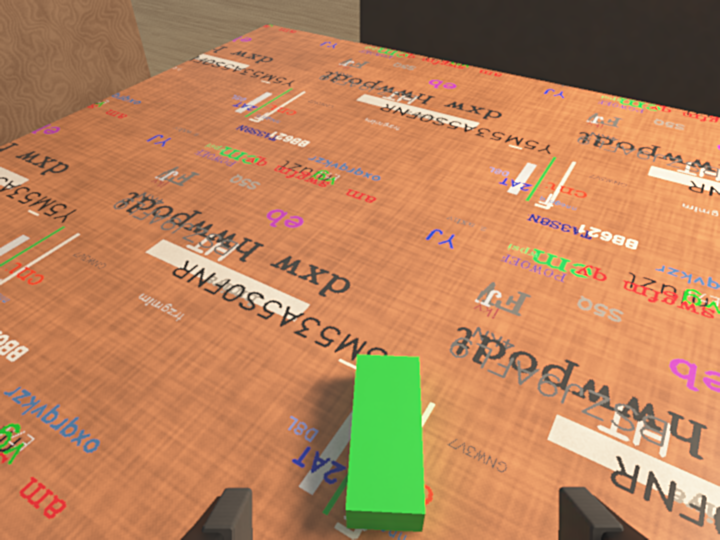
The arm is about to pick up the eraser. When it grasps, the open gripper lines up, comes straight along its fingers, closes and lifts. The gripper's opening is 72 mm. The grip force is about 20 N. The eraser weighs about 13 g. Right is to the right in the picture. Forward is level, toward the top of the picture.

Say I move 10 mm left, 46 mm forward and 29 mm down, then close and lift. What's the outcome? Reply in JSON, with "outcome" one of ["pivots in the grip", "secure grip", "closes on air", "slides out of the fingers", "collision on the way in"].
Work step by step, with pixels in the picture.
Open fingertips: (254, 415) and (468, 414)
Their height above the table: 10 mm
Way in: clear.
The fingers overlap it by 11 mm from their tips.
Width at the pads: 22 mm
Once gripped, the pads press on it head-on.
Weight: about 13 g
Center of mass: (386, 434)
The pads can hold that.
Answer: {"outcome": "secure grip"}

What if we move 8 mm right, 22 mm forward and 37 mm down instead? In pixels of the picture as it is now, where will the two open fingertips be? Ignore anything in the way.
(305, 497) and (536, 496)

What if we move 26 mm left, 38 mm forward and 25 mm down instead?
(200, 430) and (425, 429)

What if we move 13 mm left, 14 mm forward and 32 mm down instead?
(232, 514) and (476, 513)

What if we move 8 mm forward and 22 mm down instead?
(268, 521) and (530, 520)
